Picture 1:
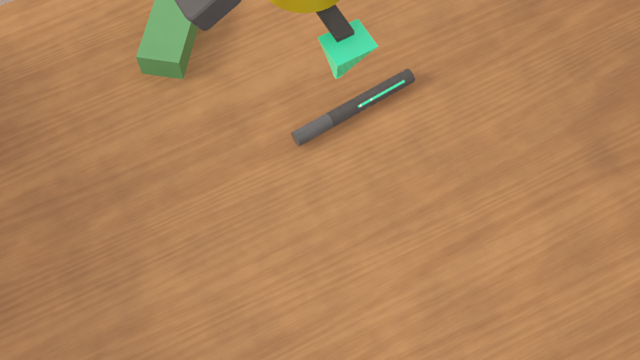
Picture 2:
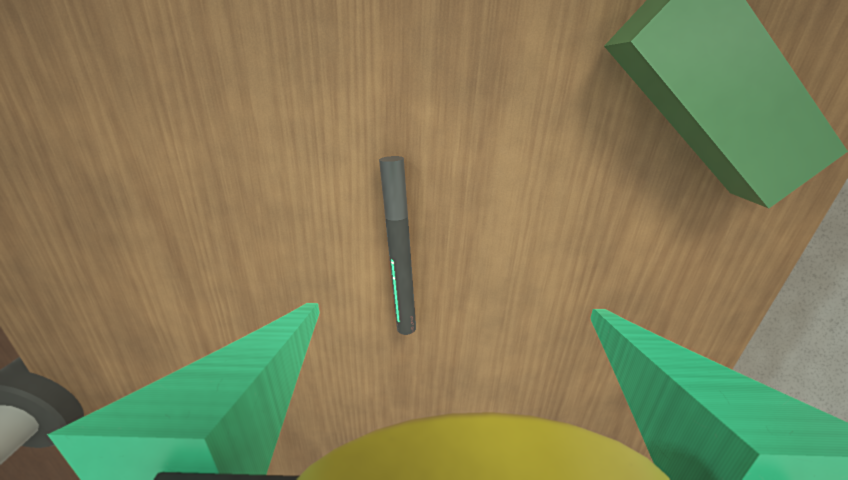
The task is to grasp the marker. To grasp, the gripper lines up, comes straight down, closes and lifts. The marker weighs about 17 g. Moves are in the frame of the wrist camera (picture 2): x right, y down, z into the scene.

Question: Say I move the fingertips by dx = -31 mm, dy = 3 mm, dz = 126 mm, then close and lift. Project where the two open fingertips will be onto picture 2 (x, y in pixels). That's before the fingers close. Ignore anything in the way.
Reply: (328, 279) and (469, 281)

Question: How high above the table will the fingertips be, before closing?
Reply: 9 mm

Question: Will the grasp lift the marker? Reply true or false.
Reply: true

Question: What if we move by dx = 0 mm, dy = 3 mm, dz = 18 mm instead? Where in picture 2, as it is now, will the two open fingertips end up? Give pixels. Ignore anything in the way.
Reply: (331, 305) and (571, 310)

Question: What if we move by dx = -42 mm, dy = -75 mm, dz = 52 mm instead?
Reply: (271, 153) and (467, 155)
